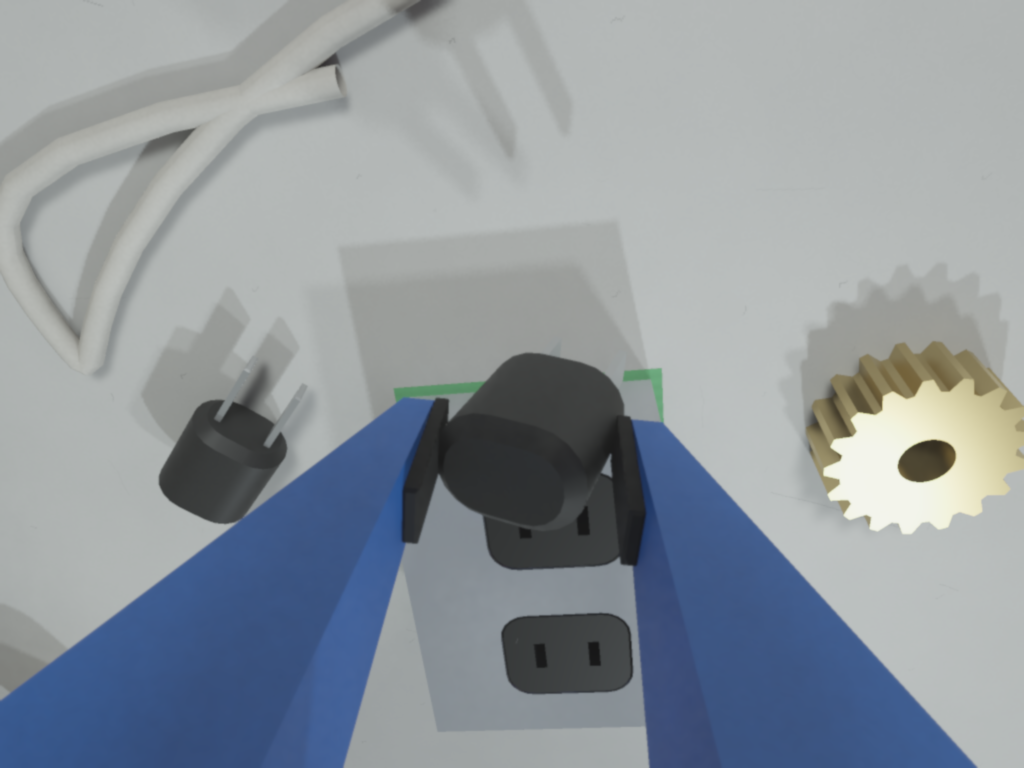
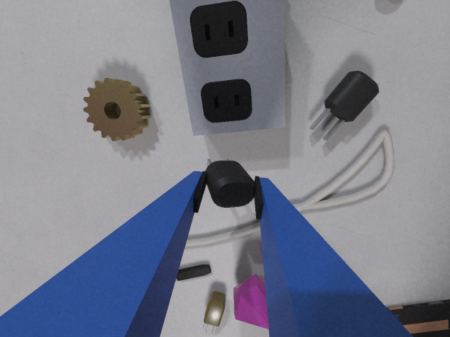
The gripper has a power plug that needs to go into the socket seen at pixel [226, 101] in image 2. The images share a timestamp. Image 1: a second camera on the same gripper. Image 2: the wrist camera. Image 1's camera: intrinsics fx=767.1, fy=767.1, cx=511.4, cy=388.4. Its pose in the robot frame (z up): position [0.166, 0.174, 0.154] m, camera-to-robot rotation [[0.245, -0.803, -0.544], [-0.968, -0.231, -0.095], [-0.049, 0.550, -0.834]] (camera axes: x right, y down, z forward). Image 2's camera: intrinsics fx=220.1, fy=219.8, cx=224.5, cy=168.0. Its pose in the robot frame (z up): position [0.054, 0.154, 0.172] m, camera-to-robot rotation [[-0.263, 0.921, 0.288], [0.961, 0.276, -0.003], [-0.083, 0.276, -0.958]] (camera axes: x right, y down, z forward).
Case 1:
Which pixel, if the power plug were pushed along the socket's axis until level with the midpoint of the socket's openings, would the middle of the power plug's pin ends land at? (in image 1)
(588, 353)
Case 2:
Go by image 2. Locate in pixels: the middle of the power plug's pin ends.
(217, 162)
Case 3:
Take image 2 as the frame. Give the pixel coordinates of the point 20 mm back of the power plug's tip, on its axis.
(224, 174)
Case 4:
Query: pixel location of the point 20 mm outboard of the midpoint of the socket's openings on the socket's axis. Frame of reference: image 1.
(551, 582)
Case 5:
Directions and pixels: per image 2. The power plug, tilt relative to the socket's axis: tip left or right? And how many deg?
left, 16°
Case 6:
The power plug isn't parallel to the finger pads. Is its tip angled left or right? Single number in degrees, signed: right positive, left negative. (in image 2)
-17
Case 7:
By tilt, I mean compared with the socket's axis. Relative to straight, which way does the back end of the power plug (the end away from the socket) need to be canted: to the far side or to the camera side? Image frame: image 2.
Far side
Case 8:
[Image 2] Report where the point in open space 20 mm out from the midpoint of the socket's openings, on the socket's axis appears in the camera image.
(224, 107)
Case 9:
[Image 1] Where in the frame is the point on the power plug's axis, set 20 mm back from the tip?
(556, 404)
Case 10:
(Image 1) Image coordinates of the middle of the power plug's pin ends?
(589, 357)
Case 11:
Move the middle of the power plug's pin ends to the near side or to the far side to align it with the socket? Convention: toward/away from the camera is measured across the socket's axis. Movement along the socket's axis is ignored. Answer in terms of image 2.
near side
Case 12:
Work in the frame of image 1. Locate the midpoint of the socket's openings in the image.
(553, 522)
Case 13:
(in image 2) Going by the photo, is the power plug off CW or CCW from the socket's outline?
It's off 11° CW.
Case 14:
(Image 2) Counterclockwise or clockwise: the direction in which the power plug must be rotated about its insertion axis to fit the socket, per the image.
counterclockwise
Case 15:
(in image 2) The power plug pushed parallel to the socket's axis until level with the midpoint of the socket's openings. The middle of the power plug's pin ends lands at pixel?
(217, 161)
